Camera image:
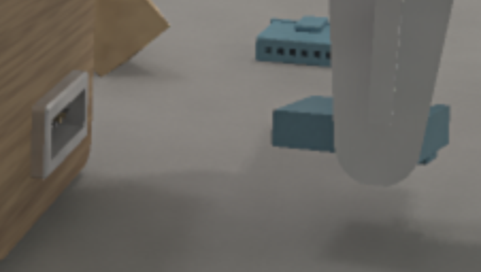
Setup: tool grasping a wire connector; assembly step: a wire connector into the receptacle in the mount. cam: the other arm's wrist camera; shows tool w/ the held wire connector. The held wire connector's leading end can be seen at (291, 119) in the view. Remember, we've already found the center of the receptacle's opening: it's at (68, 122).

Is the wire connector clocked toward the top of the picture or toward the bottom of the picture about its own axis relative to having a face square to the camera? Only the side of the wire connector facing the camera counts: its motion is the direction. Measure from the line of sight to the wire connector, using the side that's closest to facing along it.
down

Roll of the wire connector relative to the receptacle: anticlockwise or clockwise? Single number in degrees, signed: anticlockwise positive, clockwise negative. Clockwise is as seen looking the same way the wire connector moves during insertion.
-6

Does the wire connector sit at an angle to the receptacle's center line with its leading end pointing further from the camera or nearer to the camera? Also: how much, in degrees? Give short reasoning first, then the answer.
If it were straight, the wire connector would be seen about 84° from end-on
It's seen about 73° from end-on
Its back end leans 84 - 73 = 11° nearer to the camera, so its leading end points further from the camera
=> further, 11°

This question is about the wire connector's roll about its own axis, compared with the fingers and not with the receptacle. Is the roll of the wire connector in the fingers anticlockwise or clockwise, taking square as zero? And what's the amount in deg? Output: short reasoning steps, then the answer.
Across its leading end, its midline runs from (290, 137) to (292, 102)
Square in the fingers, that would run from (290, 137) to (292, 102)
So it's rolled about 0°
=> 0°

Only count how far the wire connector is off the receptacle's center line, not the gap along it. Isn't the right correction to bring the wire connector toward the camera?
Yes

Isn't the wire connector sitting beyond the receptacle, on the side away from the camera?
Yes
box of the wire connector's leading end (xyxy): [270, 95, 310, 146]
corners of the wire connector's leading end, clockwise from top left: (272, 109), (310, 95), (309, 129), (270, 146)
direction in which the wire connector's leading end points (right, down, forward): [-0.92, -0.05, 0.40]
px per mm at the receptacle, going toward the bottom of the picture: 7.1

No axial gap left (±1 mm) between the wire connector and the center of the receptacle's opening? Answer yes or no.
no
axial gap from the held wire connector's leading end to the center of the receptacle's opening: 30.7 mm
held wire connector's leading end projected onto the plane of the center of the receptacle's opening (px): (79, 102)
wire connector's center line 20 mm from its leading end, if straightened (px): (436, 131)
